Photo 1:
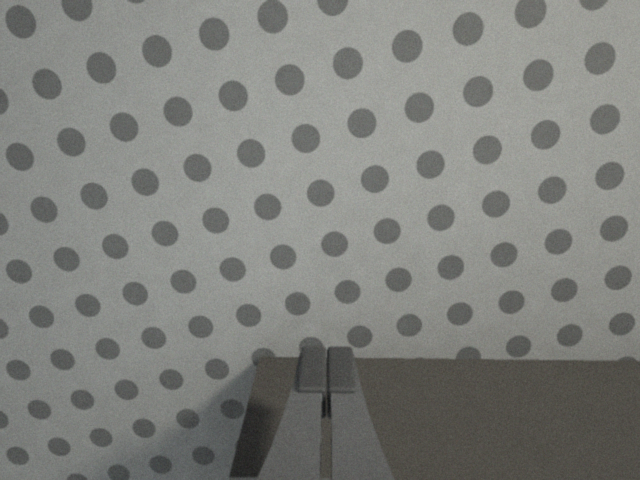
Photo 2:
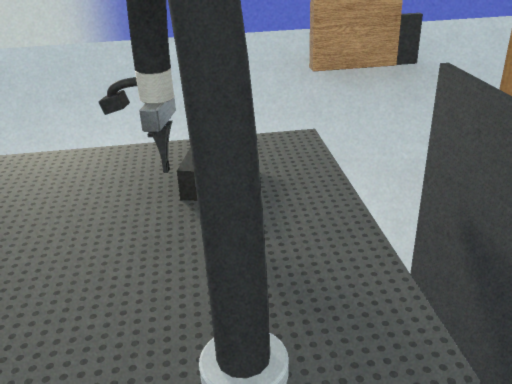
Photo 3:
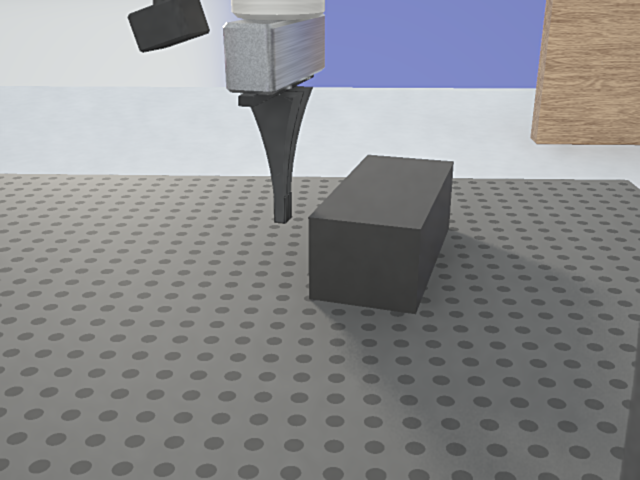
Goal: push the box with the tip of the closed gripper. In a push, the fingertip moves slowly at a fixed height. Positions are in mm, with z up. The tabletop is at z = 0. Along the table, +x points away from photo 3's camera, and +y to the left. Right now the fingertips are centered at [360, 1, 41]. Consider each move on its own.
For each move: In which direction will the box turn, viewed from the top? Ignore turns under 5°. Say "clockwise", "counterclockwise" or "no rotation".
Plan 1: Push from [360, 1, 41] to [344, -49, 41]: counterclockwise
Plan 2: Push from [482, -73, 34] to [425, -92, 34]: clockwise
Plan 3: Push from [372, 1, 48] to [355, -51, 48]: counterclockwise
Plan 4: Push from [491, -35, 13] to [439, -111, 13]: clockwise
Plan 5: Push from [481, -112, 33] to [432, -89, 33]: no rotation
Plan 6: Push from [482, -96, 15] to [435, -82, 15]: no rotation
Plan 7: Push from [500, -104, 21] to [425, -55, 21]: counterclockwise
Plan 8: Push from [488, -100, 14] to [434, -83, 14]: no rotation
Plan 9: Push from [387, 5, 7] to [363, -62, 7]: counterclockwise
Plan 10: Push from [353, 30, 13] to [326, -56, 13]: counterclockwise
